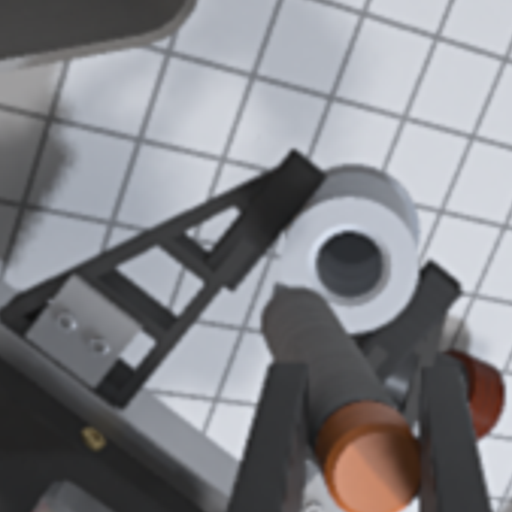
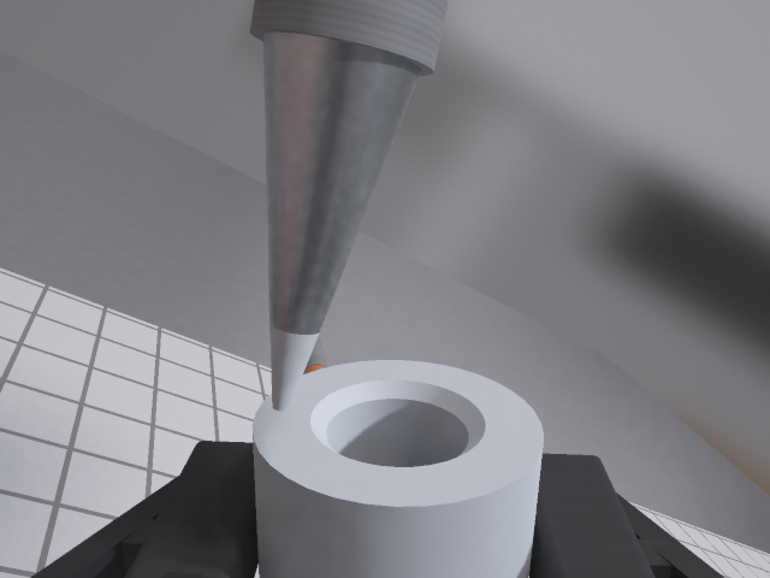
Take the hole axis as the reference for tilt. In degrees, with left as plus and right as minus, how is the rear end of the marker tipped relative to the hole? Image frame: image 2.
-10.3°
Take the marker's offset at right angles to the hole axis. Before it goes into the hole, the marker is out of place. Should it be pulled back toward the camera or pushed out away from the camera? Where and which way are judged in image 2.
Pushed out
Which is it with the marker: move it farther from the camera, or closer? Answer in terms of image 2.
Move it farther from the camera, 9.4 mm.
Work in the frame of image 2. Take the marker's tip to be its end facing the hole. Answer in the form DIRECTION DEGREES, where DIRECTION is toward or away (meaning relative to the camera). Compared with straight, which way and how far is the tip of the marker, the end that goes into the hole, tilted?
toward 5.4
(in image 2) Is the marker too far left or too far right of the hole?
left
